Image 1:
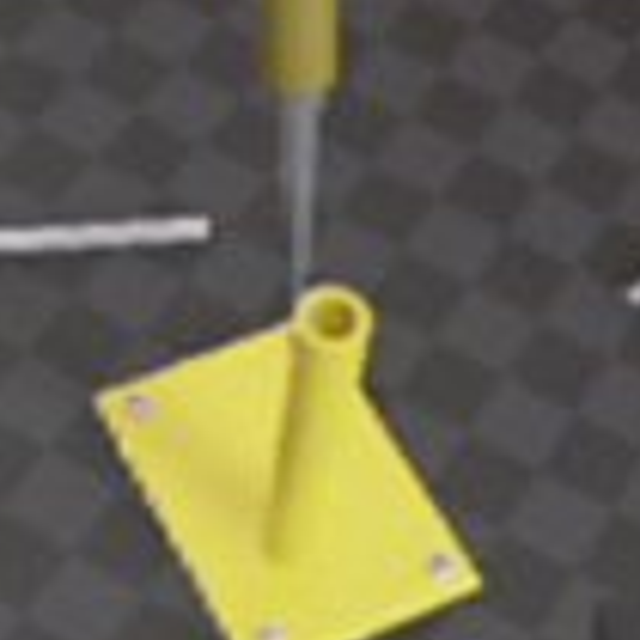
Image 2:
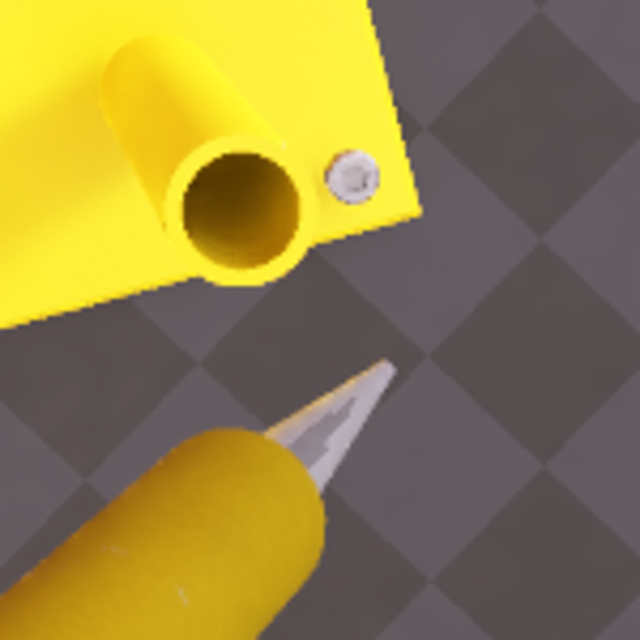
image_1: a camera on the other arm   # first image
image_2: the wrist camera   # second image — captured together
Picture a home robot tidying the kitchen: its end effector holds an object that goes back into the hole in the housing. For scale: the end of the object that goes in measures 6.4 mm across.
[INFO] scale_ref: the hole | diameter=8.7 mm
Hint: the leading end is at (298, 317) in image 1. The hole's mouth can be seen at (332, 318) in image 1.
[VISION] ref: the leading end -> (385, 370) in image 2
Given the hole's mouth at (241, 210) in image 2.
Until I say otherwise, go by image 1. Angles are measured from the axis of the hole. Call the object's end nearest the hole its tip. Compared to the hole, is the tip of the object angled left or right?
Right.
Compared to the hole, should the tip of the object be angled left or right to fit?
Left.
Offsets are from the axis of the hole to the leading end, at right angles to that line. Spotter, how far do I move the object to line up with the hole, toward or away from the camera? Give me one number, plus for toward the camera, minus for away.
-11.0 mm
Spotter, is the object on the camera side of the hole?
Yes
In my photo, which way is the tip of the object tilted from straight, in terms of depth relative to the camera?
Toward the camera
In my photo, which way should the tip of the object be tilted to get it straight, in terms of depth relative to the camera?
Away from the camera
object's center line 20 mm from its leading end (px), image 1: (297, 197)
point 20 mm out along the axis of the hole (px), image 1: (347, 238)
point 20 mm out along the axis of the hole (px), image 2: (275, 260)
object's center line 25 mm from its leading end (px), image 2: (296, 458)
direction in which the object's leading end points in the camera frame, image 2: [0.34, -0.10, 0.93]
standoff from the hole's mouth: 13.7 mm
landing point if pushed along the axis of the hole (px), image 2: (355, 330)
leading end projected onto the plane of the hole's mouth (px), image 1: (288, 370)
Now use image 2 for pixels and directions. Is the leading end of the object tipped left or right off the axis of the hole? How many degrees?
21 deg right
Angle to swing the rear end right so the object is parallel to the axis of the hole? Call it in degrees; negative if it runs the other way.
+21
